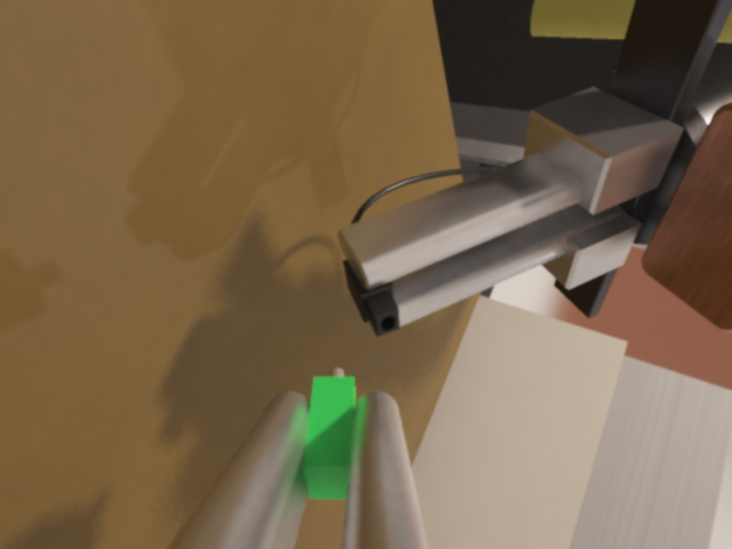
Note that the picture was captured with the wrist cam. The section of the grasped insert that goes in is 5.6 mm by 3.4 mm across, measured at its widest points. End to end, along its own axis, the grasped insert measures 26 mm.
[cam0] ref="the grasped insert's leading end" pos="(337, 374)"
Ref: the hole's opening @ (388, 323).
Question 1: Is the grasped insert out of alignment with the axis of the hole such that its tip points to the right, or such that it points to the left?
Right
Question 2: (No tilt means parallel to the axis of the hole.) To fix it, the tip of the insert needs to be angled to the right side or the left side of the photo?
It needs to be angled to the left side.
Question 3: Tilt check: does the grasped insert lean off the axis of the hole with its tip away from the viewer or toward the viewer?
Away
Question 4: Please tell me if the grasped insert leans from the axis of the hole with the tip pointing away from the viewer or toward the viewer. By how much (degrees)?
Away, 9°
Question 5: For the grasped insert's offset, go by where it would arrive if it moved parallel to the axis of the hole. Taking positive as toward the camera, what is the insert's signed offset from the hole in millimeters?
+6 mm
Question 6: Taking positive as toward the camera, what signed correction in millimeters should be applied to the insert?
-6 mm
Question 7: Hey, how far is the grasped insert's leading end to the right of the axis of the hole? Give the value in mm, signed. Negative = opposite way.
-18
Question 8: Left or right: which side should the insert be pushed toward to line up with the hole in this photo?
right
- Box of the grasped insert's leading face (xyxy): [330, 367, 344, 381]
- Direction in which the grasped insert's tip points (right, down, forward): [0.01, -0.64, 0.77]
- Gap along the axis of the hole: 12 mm
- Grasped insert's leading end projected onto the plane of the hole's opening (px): (323, 337)
